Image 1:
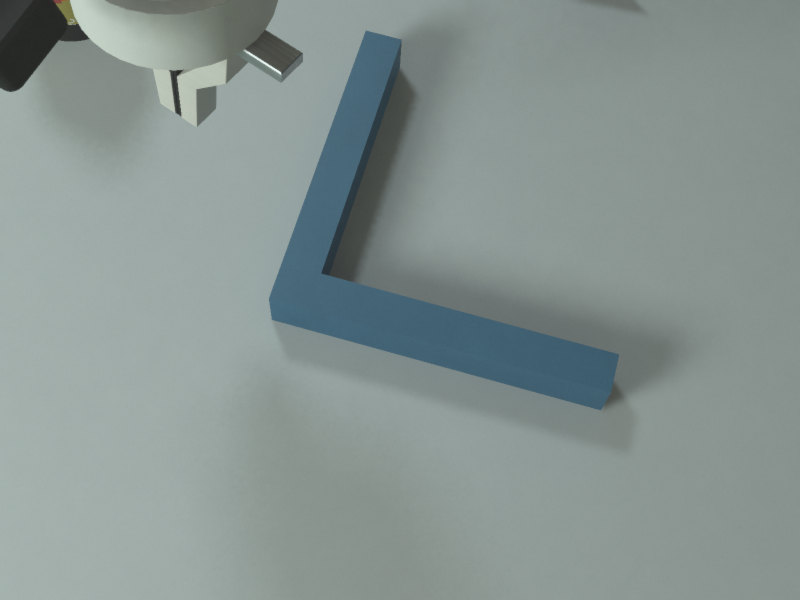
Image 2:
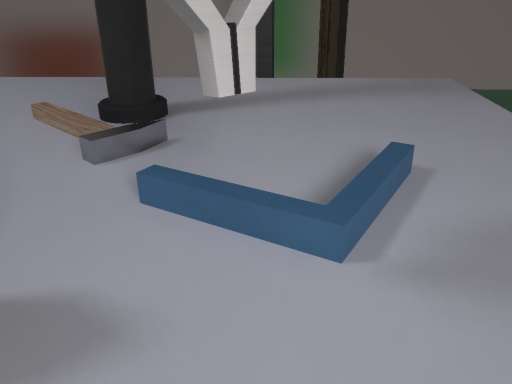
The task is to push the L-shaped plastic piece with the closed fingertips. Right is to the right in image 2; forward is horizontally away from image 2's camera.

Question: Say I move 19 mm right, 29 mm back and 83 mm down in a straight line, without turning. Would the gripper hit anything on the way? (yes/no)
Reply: no
